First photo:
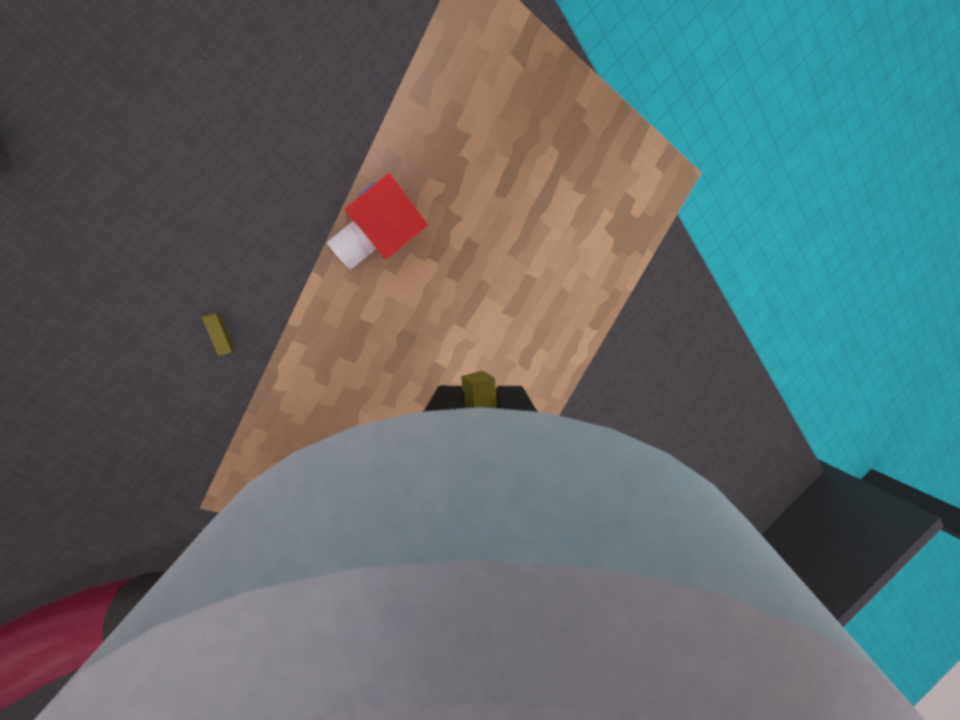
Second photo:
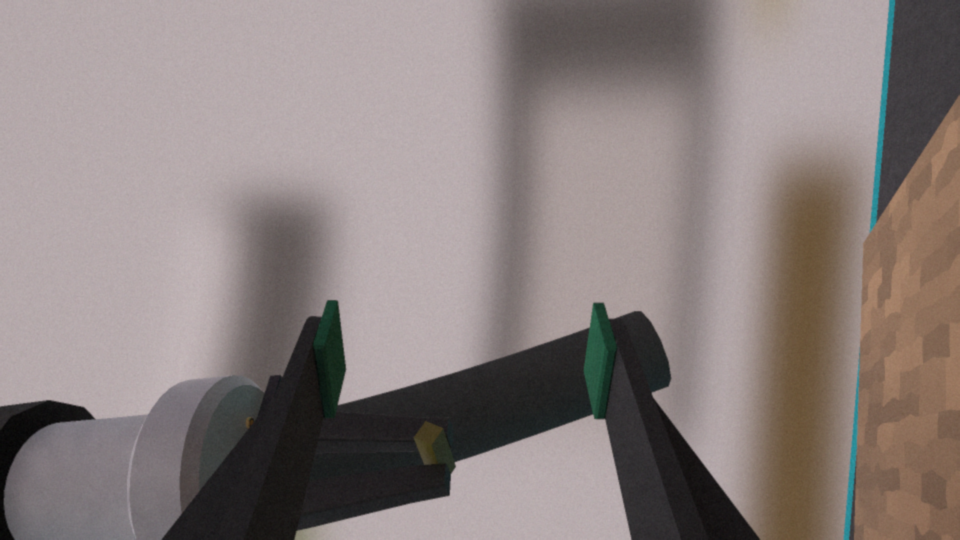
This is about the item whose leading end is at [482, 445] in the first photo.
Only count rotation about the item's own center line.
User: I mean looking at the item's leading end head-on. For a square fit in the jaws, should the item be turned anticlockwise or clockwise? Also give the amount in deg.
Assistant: 29° anticlockwise

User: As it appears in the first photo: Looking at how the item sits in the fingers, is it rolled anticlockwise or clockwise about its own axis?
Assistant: anticlockwise

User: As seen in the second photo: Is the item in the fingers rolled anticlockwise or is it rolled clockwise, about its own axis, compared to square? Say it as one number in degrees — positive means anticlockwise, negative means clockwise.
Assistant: -29

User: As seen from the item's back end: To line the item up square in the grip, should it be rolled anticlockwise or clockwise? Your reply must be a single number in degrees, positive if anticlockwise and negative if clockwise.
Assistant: -29

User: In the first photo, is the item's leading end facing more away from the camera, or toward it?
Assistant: away
